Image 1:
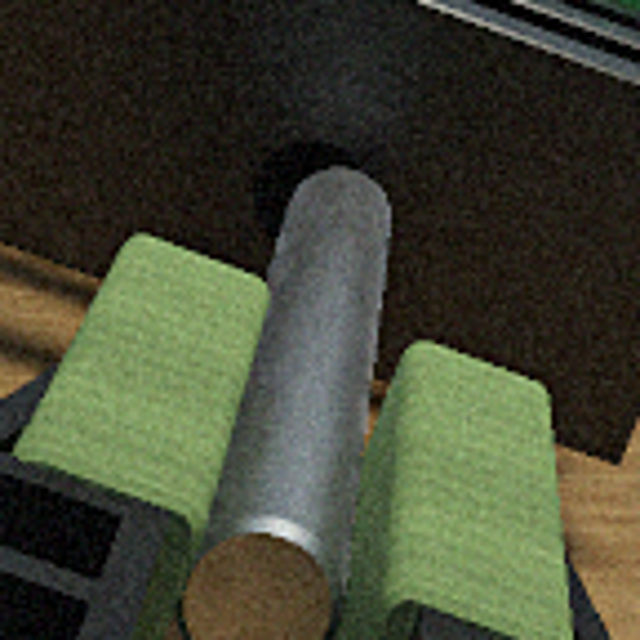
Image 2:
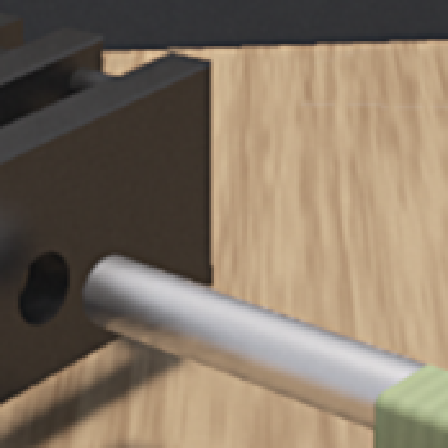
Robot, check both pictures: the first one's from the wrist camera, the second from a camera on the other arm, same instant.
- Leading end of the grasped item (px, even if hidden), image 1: [339, 218]
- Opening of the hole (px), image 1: [309, 196]
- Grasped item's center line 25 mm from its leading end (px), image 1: [320, 307]
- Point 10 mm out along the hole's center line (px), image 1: [305, 228]
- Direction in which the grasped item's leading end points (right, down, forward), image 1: [-0.03, -0.06, 1.00]
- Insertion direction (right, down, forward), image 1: [-0.07, -0.08, 0.99]
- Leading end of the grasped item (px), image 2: [104, 289]
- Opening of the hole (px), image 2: [44, 289]
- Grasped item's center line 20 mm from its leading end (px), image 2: [225, 333]
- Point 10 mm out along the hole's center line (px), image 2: [102, 309]
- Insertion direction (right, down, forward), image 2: [-0.68, -0.32, 0.66]
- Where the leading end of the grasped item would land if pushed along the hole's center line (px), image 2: [56, 273]
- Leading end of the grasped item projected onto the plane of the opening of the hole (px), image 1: [341, 192]
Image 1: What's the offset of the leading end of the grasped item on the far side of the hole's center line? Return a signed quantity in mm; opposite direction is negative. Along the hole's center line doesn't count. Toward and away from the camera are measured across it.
-0.5
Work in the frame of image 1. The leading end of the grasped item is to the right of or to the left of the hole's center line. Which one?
Right
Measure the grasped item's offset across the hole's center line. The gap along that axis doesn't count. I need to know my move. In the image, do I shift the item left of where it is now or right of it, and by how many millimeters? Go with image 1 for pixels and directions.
Left of it, 2.8 mm
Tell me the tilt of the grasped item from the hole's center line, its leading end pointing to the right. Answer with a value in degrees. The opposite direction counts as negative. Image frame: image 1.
2
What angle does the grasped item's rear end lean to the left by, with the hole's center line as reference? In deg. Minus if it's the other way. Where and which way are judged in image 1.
2
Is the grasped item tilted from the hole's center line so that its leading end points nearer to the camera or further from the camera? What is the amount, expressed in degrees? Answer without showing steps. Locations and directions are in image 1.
1° further
